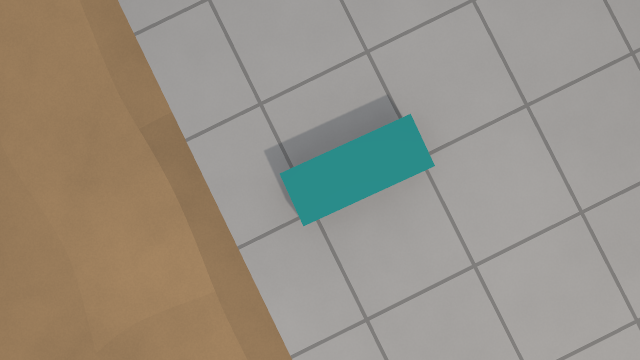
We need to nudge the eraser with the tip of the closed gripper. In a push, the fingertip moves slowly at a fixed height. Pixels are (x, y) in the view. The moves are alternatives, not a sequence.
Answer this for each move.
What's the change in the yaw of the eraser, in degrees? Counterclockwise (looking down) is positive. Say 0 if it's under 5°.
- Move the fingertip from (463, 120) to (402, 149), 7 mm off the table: 0
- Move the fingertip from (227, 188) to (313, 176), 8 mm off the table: 0
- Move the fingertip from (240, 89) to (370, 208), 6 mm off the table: 57
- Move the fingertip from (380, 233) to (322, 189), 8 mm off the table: -28
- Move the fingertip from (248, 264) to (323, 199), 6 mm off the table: 0
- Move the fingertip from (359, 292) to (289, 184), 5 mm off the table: -33
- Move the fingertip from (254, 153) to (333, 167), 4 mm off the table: 24
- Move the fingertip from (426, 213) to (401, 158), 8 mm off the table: 22
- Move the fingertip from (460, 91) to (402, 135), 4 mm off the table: 0
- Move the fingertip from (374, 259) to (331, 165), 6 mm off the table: -40
